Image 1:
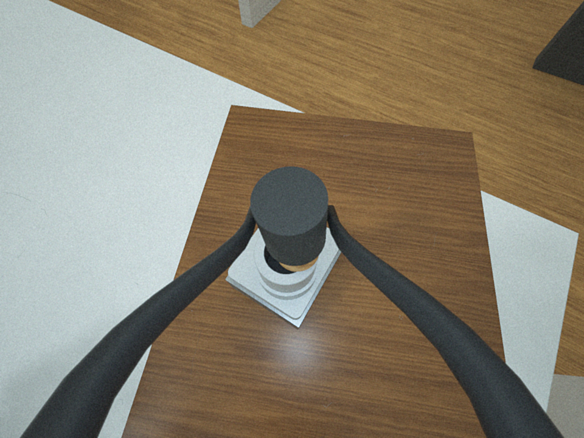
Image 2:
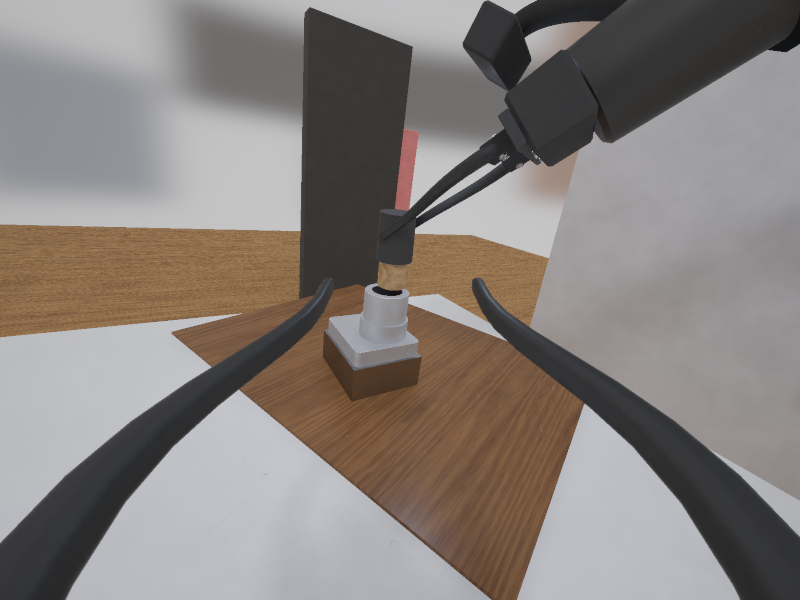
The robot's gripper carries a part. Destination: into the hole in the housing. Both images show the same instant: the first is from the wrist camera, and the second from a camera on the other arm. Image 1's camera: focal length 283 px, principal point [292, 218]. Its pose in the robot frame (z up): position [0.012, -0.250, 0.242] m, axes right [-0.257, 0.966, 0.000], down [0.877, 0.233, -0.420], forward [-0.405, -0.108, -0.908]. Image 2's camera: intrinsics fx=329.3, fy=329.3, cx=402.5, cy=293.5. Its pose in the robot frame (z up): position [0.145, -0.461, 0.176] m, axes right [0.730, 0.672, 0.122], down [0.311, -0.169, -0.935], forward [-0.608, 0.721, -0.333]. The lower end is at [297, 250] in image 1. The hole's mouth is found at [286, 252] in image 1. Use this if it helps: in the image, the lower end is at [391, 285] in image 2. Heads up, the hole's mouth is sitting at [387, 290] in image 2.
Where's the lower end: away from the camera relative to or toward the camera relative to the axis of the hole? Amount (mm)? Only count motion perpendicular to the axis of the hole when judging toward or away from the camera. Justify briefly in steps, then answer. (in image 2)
Image 2: lower end at [391, 285], hole at [387, 290]
Image 1: lower end at [297, 250], hole at [286, 252]
Let g be the gap along the axis, d the offset away from image 2's camera, and s the offset to the right in image 2
s ≈ 3.3 mm
In image 2 it looks 5.0 mm out along the axis: 0.94 g + 0.33 d = 5.0
In image 1 it looks 6.6 mm across the axis (right is positive): 0.91 d + 0.41 s = 6.6
Solving: g = 3.3 mm, d = 5.8 mm
=> away, 5.8 mm
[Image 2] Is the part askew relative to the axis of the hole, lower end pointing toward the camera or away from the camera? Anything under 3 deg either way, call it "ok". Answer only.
away
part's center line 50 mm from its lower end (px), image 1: [291, 213]
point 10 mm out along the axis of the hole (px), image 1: [285, 246]
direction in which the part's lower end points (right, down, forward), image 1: [0.07, 0.41, 0.91]
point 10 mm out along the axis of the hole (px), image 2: [388, 279]
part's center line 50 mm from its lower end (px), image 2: [396, 228]
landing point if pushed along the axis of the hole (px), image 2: [391, 288]
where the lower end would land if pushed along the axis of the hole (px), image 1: [297, 252]
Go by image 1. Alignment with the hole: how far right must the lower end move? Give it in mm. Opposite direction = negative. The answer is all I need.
-6.6
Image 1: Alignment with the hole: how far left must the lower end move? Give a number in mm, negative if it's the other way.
6.6
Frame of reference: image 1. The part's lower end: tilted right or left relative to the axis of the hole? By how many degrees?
right, 4 deg
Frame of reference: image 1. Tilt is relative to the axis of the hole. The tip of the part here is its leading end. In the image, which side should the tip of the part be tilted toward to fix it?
Left
